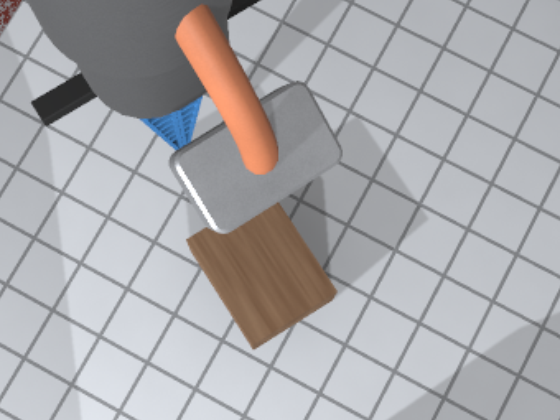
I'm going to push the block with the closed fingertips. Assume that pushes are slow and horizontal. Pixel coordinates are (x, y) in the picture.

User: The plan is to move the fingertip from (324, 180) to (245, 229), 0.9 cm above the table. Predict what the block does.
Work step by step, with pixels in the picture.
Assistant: In the picture, it goes mostly left.
The center of mass is at (261, 270).
The push's line passes above the center of mass.
Pushing left, above the center of mass, turns it counterclockwise.
Answer: It slides, and turns counterclockwise by about 30° (seen from above).
